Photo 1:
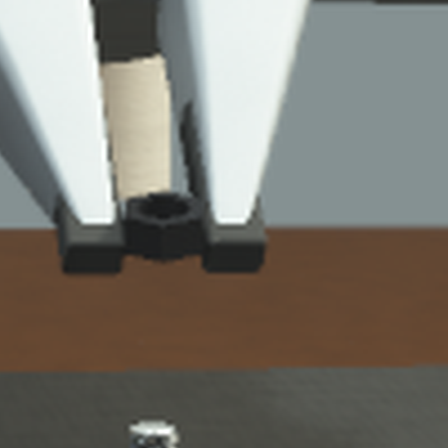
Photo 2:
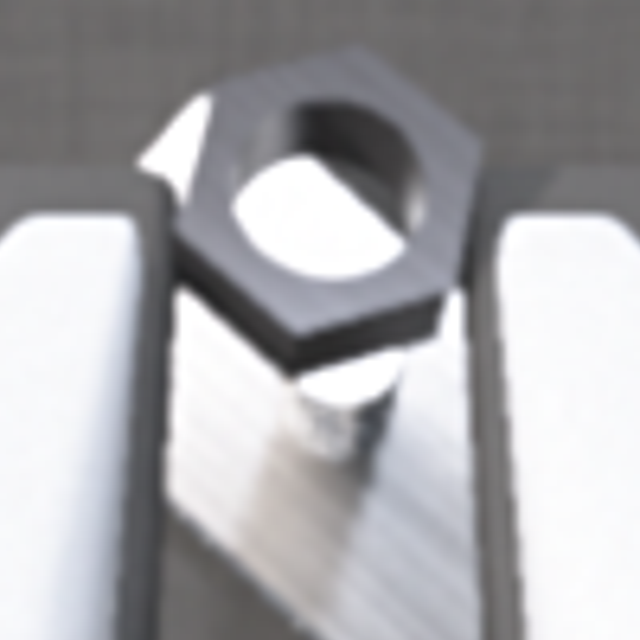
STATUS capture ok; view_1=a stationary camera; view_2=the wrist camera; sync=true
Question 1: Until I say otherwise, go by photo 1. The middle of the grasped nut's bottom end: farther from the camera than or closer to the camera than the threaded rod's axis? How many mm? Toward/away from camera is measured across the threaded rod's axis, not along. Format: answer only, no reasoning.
0.3 mm farther

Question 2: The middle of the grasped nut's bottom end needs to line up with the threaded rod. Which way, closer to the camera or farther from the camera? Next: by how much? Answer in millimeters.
0.3 mm closer

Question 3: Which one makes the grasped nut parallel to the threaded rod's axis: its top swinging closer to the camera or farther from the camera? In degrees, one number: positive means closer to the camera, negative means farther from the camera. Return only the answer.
-13
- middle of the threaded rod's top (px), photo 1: (153, 428)
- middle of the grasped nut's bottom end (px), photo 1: (163, 246)
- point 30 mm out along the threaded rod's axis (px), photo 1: (156, 252)
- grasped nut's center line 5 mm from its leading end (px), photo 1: (163, 218)
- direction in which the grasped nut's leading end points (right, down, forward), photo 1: [-0.02, 0.85, 0.52]
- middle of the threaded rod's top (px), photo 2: (342, 338)
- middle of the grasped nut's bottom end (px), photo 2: (320, 244)
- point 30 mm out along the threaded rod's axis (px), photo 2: (347, 246)
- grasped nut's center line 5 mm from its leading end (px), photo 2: (327, 200)
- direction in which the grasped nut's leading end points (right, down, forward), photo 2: [-0.06, 0.46, 0.89]
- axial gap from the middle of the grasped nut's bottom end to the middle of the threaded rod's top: 31.0 mm
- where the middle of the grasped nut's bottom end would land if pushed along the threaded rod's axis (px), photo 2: (320, 338)
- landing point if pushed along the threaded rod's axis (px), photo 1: (160, 428)

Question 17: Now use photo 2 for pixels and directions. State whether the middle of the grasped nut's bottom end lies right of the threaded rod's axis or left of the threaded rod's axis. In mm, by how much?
1.3 mm left

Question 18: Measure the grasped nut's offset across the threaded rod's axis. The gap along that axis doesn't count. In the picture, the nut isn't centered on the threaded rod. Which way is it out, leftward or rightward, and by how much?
Leftward, 1.3 mm
